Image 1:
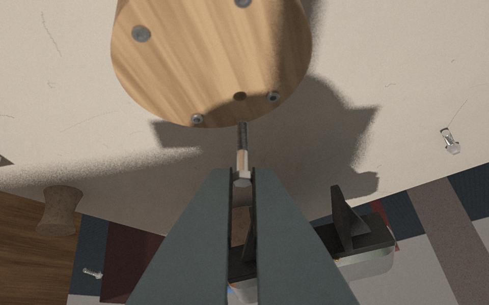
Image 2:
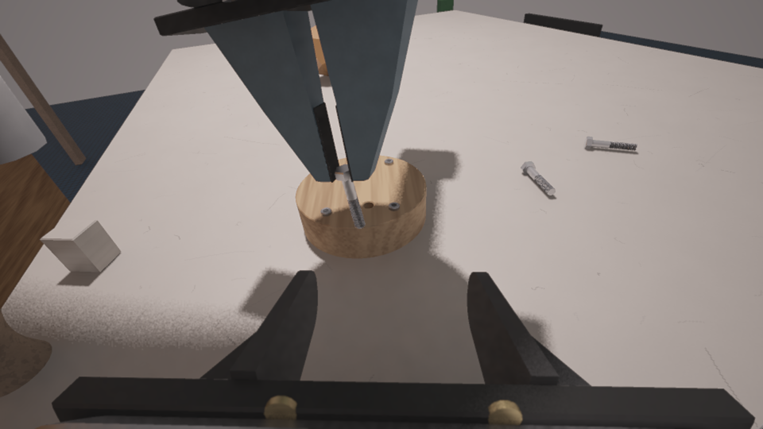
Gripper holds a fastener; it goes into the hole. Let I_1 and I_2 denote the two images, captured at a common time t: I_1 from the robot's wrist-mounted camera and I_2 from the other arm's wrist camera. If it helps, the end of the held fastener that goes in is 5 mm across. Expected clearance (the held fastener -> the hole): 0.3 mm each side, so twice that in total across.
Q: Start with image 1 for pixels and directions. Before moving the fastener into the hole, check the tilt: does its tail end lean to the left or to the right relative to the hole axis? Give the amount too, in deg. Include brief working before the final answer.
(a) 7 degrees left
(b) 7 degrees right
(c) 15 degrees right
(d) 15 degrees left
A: Tip at (242, 123)
30 mm back along its center line: (242, 181)
If it were straight, that would be at (251, 181)
The difference has a component of 8.8 px to the left
At about 2.46 px/mm, that's 8.8 / 2.46 = 3.6 mm
Its tail end leans asin(3.6 / 30) = 7° that way, so its tip points to the right
Answer: a
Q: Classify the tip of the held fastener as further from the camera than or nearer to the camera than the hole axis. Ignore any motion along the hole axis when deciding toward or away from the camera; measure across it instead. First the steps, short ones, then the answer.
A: Image 1: tip at (242, 123), hole at (240, 97)
Image 2: tip at (360, 225), hole at (368, 204)
Let g be the gap along the axis, d the offset away from image 1's camera, and s the offset to the right in image 1
s ≈ -0.9 mm
In image 1 it looks 12.0 mm out along the axis: 0.73 g + 0.68 d = 12.0
In image 2 it looks -9.3 mm out along the axis: 0.81 g - 0.57 d - 0.14 s = -9.3
Solving: g = 0.4 mm, d = 17.2 mm
Answer: further
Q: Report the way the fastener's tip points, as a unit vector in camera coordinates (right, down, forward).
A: [0.00, -0.83, 0.56]
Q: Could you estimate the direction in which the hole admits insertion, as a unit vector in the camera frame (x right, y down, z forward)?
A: [-0.12, -0.83, 0.55]
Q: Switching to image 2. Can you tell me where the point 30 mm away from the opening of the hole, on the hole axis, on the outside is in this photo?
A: (362, 151)
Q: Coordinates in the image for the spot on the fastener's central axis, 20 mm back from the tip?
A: (350, 190)
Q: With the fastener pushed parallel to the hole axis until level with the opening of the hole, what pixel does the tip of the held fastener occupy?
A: (360, 226)
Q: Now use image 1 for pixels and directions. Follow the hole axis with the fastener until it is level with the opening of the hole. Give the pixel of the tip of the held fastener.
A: (242, 123)
